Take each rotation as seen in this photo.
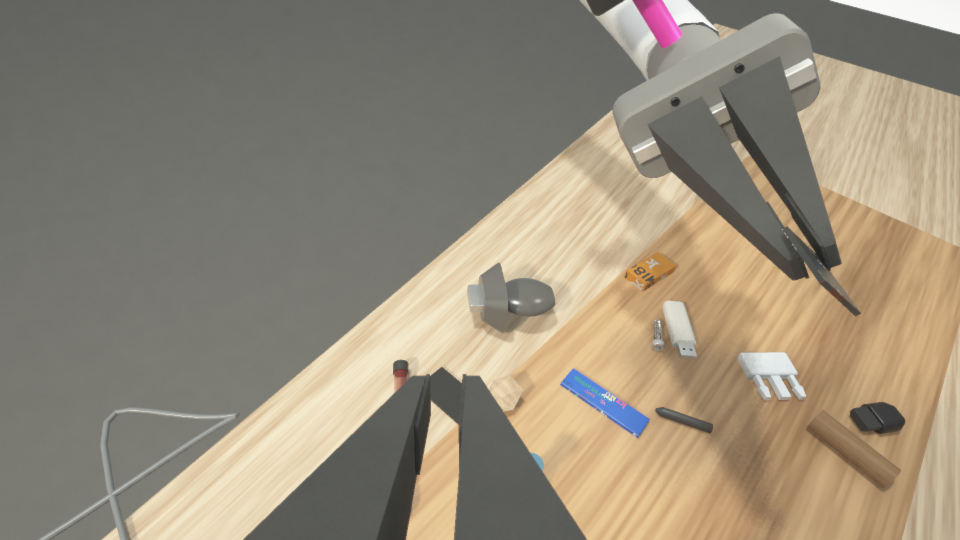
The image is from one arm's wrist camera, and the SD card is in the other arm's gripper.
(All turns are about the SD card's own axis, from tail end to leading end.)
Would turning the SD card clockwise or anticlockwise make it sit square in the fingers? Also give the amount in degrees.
18 degrees clockwise
